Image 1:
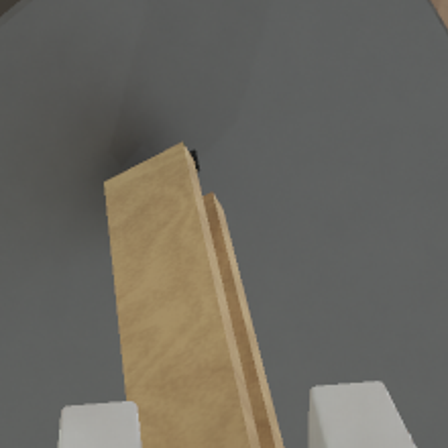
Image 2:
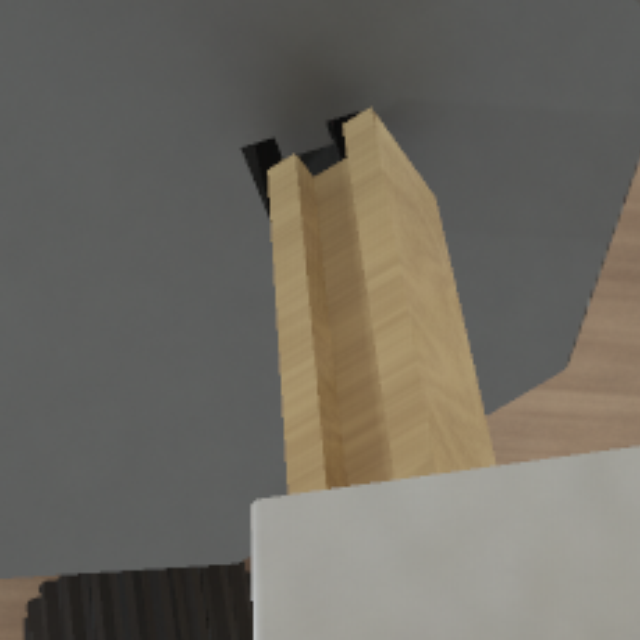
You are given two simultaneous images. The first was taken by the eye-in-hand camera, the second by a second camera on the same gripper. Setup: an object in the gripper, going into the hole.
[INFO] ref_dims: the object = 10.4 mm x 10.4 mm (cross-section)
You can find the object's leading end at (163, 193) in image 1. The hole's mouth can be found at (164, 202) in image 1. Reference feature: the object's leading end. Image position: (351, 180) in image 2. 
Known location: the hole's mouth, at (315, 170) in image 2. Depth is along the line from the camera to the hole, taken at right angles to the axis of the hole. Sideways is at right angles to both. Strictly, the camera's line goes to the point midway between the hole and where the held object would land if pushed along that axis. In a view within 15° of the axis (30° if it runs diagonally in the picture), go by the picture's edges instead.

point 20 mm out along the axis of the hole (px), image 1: (234, 268)
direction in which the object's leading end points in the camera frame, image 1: [-0.06, -0.45, 0.89]
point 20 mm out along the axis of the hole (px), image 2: (357, 343)
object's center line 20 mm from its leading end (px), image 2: (369, 301)
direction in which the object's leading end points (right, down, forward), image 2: [-0.06, -0.45, 0.89]
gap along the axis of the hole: 3 mm
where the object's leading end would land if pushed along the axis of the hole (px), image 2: (344, 154)
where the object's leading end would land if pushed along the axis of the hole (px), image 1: (153, 184)
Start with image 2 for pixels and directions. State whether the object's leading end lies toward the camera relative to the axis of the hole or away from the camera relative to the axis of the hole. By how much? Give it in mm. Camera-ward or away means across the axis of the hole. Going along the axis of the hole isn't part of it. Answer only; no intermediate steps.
1 mm toward
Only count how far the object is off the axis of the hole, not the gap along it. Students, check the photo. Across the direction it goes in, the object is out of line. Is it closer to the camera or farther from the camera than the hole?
Closer
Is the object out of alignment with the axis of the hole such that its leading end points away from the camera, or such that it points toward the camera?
away
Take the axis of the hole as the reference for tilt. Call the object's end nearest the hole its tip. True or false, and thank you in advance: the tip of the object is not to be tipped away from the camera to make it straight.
True
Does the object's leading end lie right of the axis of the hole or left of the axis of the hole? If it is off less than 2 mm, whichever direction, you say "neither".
right
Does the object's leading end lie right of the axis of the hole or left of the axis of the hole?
right
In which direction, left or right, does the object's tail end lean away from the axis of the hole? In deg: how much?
3° left
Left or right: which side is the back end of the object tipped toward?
Left
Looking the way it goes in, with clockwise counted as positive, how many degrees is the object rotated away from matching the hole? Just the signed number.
-17
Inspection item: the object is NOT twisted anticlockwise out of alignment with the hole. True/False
False
